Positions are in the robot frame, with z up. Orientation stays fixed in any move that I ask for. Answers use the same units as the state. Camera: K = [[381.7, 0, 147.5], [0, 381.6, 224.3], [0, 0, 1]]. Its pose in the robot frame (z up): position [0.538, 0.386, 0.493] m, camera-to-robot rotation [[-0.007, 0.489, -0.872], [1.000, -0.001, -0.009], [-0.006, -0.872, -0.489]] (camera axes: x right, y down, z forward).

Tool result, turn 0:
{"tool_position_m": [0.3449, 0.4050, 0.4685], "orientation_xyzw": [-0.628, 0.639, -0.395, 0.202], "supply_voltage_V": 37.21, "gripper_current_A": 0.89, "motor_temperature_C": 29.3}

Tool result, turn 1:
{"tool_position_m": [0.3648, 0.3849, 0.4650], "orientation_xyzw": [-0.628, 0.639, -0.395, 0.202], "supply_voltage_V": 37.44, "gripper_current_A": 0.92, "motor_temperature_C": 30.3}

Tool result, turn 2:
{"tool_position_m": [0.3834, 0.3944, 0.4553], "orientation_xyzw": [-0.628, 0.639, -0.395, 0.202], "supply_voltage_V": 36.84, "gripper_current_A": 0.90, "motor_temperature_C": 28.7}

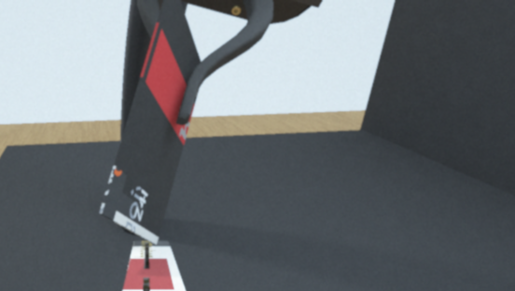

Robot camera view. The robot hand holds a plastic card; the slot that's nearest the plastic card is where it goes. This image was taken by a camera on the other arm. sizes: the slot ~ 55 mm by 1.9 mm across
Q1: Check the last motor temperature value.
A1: 28.7 C
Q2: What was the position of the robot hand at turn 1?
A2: [0.3648, 0.3849, 0.4650]
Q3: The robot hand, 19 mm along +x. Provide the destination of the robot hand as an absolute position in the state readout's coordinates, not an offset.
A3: [0.4024, 0.3944, 0.4553]
